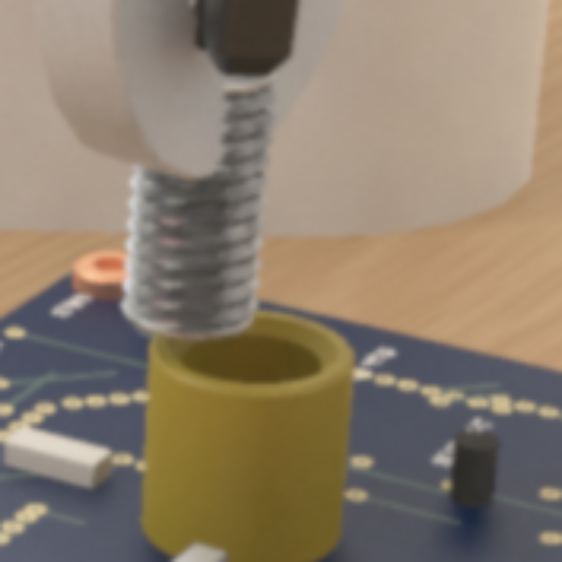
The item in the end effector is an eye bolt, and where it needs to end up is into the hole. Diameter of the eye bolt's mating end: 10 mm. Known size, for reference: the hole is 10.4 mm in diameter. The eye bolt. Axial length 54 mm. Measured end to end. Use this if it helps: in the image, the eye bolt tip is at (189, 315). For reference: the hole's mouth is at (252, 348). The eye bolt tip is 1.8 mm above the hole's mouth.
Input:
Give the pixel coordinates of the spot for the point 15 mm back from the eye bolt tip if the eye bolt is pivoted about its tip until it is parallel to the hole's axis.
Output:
(198, 122)
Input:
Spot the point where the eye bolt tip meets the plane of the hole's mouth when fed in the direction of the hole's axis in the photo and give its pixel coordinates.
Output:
(187, 338)
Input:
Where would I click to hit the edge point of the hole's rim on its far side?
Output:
(253, 320)
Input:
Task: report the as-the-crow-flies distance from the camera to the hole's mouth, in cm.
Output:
22.0 cm
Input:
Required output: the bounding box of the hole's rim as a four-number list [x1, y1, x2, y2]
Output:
[181, 320, 322, 377]
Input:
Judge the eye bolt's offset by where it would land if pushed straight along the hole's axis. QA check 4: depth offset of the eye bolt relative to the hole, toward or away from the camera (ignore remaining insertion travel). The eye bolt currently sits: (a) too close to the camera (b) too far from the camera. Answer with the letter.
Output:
b
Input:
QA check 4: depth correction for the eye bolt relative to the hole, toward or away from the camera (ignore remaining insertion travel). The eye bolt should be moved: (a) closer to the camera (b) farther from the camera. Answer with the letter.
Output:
a
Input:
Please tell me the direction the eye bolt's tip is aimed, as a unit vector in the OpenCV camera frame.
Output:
[-0.05, 0.89, 0.46]
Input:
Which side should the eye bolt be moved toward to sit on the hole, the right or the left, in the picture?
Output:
right
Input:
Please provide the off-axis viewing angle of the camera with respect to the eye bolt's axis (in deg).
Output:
67 deg
